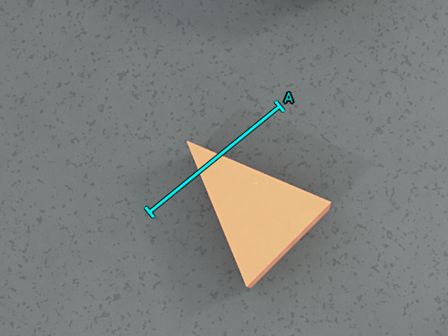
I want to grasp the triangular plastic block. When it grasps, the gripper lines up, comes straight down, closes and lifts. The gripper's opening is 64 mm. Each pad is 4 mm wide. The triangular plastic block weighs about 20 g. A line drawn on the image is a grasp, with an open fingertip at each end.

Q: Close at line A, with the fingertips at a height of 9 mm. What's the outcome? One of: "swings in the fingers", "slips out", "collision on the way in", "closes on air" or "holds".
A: holds
